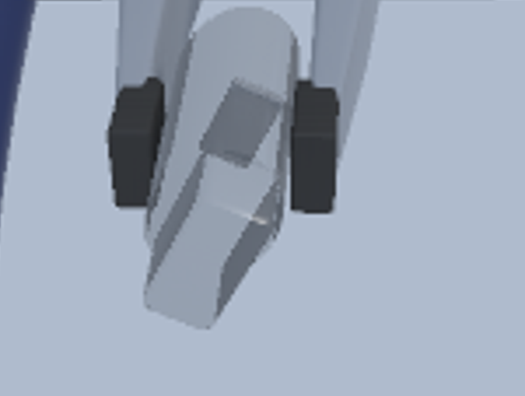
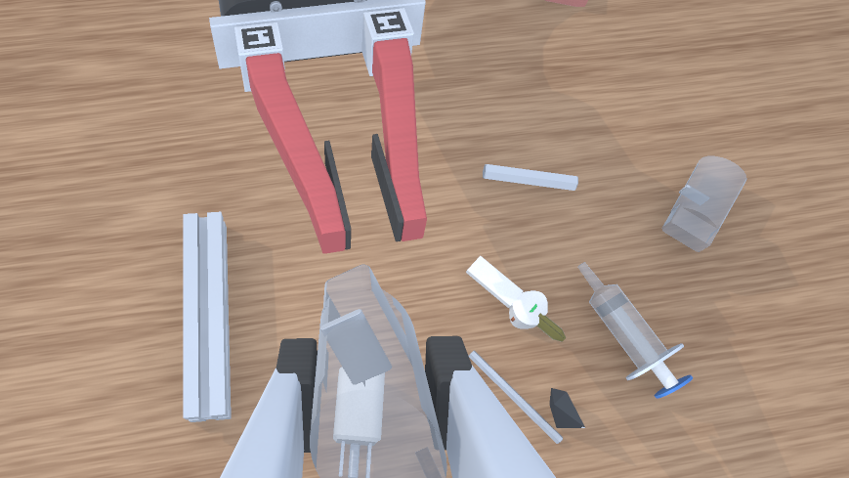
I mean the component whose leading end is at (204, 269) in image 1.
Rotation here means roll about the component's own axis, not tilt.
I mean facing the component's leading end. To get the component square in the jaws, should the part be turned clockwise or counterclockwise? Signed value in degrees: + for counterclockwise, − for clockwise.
26

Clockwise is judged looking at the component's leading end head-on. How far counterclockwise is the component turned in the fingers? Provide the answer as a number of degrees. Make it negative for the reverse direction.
-26

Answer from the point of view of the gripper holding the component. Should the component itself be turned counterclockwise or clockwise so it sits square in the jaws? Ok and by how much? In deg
Clockwise, 26°
